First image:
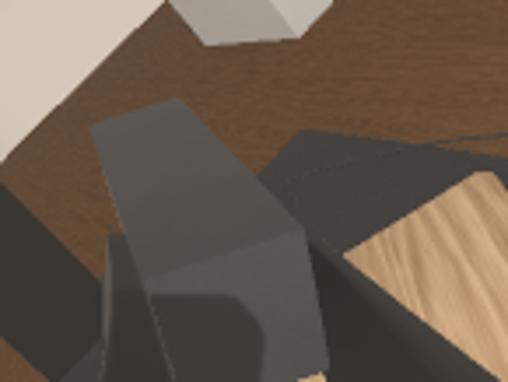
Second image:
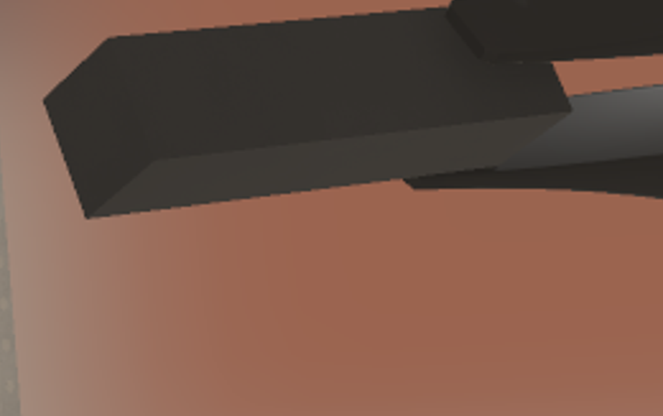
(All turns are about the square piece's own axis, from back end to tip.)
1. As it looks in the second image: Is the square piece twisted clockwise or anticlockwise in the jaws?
clockwise
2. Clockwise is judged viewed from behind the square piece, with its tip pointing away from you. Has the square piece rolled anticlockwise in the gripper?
yes
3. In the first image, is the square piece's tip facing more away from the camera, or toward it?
away
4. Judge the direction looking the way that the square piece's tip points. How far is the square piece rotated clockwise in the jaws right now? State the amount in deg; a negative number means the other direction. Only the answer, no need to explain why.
-19
